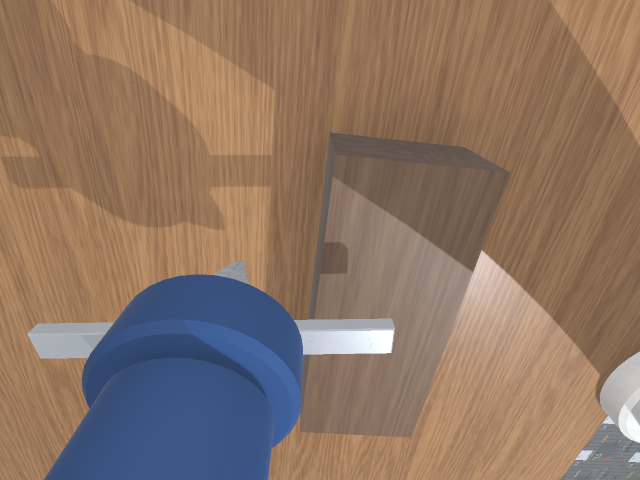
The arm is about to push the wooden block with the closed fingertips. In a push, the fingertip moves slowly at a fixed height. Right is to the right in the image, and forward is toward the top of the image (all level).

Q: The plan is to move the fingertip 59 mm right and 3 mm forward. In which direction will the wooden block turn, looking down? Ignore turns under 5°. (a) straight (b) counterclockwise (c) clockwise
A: c

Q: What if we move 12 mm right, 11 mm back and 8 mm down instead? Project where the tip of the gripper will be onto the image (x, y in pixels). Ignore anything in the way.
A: (269, 278)

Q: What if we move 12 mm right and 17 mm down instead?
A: (270, 250)

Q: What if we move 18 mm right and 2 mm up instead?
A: (279, 270)

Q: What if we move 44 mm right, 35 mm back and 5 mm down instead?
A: (331, 317)
